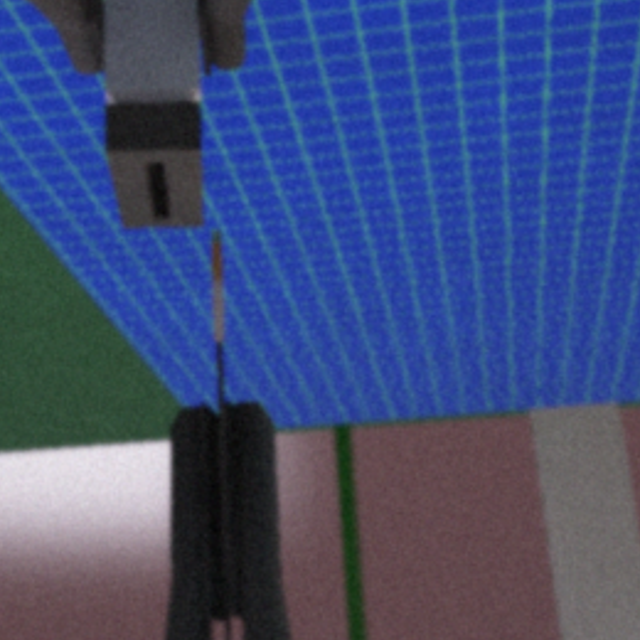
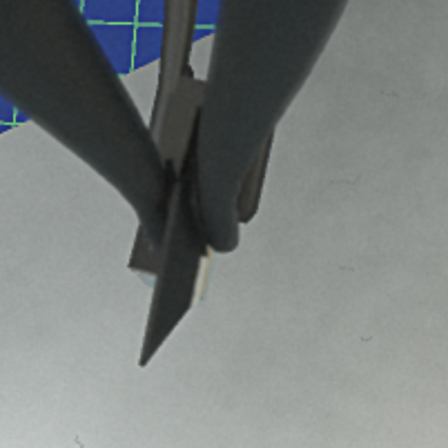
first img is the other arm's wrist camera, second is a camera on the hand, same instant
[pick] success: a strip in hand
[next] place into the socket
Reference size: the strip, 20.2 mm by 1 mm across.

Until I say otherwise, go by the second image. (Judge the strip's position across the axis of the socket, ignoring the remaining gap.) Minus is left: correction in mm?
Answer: -4.4 mm

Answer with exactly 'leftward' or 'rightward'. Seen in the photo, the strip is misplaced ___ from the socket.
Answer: rightward

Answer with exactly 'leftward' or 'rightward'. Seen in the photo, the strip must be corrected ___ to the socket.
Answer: leftward

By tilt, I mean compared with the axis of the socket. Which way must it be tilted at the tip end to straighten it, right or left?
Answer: left

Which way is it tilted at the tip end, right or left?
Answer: right

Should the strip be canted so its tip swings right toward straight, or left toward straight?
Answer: Left

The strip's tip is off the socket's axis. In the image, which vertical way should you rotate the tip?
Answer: Down

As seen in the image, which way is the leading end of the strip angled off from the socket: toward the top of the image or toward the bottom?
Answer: top

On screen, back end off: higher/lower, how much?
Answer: Lower, 18°

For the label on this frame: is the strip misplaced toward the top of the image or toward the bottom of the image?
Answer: Bottom

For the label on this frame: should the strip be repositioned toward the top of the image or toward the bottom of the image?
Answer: Top

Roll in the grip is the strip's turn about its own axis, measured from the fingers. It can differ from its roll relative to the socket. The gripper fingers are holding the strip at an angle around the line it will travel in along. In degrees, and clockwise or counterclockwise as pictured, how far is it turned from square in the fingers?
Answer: 14 degrees, clockwise
